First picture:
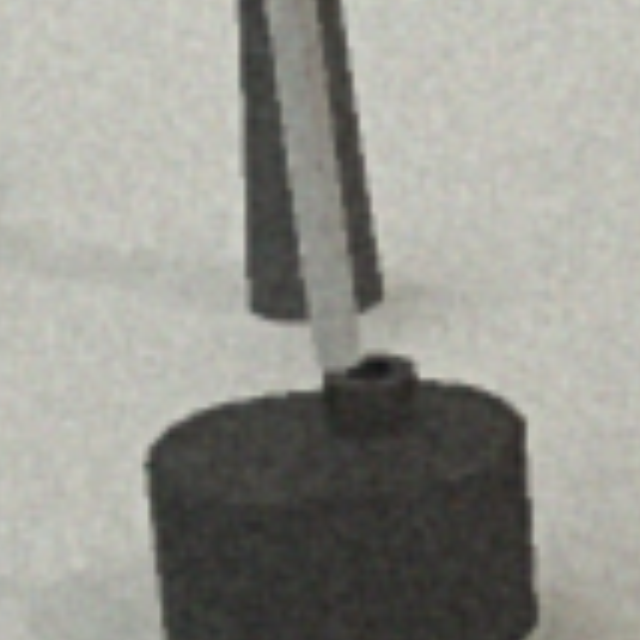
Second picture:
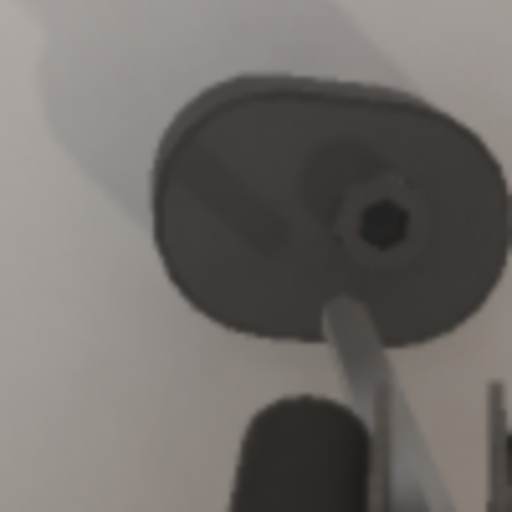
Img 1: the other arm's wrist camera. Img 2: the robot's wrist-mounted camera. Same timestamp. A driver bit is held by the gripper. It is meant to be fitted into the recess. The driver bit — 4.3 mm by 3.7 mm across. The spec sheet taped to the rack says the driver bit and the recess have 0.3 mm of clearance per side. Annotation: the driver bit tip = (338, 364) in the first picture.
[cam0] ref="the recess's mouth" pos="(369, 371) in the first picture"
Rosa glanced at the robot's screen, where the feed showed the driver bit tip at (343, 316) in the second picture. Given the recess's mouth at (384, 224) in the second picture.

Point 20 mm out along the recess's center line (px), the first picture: (351, 160)
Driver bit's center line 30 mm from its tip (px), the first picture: (295, 36)
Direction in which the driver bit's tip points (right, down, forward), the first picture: [0.14, 0.90, 0.41]
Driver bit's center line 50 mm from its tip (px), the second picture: (406, 483)
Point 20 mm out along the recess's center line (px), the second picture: (419, 265)
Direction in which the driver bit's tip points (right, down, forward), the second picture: [-0.13, -0.07, 0.99]
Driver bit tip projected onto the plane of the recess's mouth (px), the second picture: (338, 307)
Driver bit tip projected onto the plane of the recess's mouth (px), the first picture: (342, 408)
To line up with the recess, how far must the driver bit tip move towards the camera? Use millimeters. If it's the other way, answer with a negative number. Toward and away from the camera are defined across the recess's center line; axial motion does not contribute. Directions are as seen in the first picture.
-8.3
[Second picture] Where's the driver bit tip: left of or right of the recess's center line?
Left
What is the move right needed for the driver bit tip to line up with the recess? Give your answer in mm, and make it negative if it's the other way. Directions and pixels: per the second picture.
4.3
